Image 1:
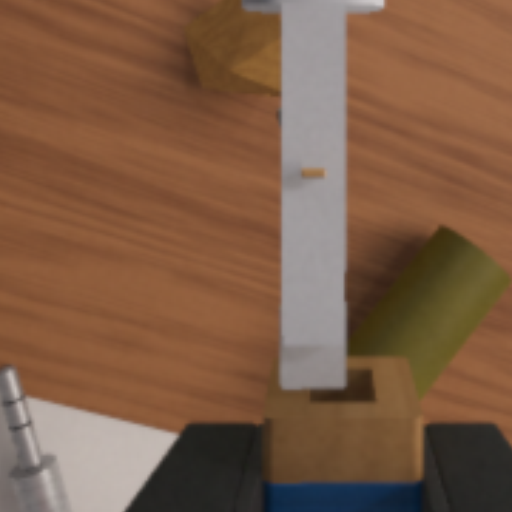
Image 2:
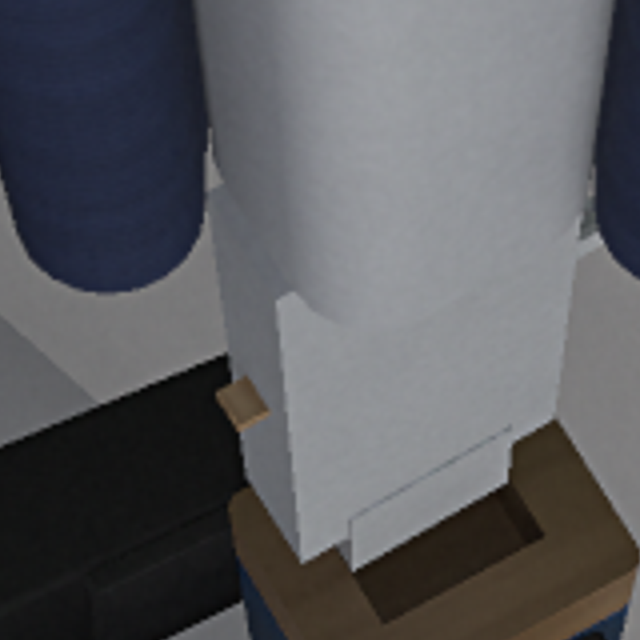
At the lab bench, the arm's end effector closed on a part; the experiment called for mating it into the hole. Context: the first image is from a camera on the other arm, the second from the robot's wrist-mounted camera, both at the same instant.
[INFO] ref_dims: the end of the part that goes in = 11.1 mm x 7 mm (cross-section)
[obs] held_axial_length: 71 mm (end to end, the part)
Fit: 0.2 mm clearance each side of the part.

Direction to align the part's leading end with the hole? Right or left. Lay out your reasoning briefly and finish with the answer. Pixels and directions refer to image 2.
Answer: Leading end at [400, 484], hole at [434, 531]
Gap along the axis ≈ 1.5 mm
Pushed straight in, it lands at [400, 493]
Its miss has a component of 34.5 px left
Scale that way ≈ 16.12 px/mm
Offset = 34.5 / 16.12 = 2.1 mm
So: Right
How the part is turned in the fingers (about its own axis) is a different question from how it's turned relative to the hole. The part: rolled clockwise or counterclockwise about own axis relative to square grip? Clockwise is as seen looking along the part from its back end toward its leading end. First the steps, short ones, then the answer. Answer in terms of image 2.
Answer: Across its leading end, its midline runs from [326, 526] to [473, 442]
Square in the fingers, that would run from [314, 484] to [486, 484]
So it's rolled about 31° counterclockwise
So: Counterclockwise
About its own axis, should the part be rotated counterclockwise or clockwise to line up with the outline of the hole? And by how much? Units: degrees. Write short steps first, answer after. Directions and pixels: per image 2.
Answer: Across its leading end, its midline runs from [326, 526] to [473, 442]
Matched to the hole, that would run from [325, 524] to [474, 443]
So it's rolled about 1° counterclockwise
So: Clockwise, 1 degree
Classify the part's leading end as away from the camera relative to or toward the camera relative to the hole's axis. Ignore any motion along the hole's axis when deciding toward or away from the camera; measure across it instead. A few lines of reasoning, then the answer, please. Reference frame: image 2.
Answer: Image 2: leading end at [400, 484], hole at [434, 531]
Image 1: leading end at [313, 372], hole at [341, 384]
Let g be the gap along the axis, d the offset away from image 2's camera, and s the offset to the right in image 2
s ≈ -2.1 mm
In image 2 it looks 2.8 mm out along the axis: 0.36 g + 0.93 d + 0.02 s = 2.8
In image 1 it looks 1.3 mm out along the axis: 0.95 g + 0.16 d + 0.28 s = 1.3
Solving: g = 1.6 mm, d = 2.4 mm
So: Away
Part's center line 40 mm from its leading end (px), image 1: [312, 17]
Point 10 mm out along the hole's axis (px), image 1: [341, 298]
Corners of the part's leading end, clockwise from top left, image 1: [284, 358], [340, 358], [344, 388], [282, 389]
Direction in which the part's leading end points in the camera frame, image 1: [0.00, 1.00, 0.08]
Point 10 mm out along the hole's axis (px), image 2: [436, 469]
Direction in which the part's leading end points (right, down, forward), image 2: [0.00, 0.24, 0.97]
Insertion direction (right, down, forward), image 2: [0.00, 0.24, 0.97]
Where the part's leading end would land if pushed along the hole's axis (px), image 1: [313, 386]
